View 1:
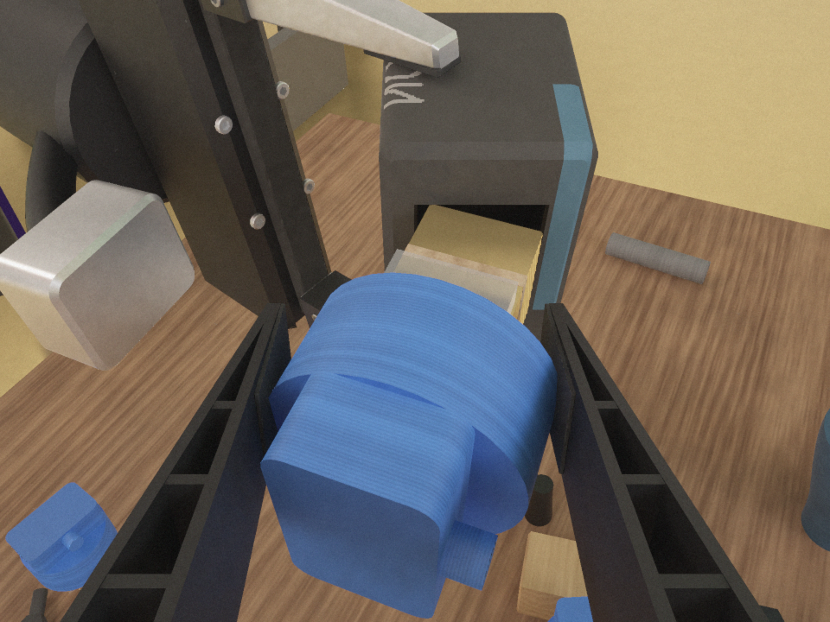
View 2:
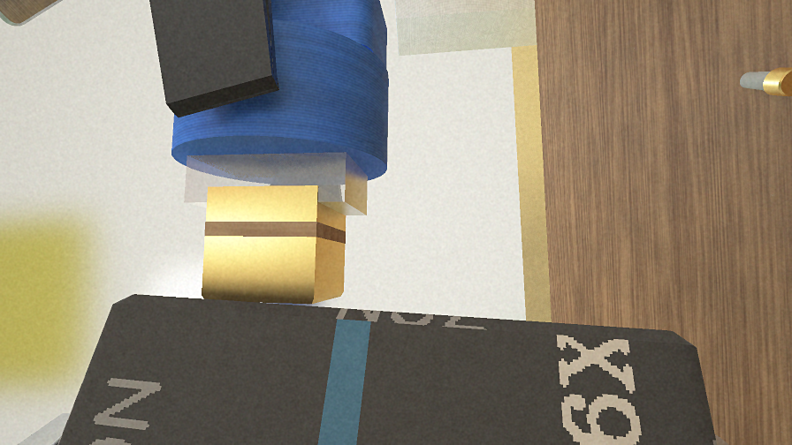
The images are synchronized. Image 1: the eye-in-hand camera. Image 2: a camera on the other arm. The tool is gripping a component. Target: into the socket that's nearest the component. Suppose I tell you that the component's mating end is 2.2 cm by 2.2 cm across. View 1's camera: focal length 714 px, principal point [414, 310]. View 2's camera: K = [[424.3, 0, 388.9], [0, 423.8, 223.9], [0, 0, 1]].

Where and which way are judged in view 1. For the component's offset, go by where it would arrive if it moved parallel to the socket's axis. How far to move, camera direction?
4.3 mm away from the camera.

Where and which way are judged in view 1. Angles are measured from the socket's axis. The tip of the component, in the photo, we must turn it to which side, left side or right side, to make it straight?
left

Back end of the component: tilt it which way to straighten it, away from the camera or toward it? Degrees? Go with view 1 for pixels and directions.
Away from the camera, 5°

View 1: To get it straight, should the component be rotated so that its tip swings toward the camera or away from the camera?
Toward the camera

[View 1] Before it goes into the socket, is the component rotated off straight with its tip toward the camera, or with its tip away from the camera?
It's rotated with its tip away from the camera.

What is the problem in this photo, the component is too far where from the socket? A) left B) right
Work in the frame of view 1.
B

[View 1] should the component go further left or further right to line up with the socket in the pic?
further left

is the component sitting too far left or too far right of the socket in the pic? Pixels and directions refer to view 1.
too far right
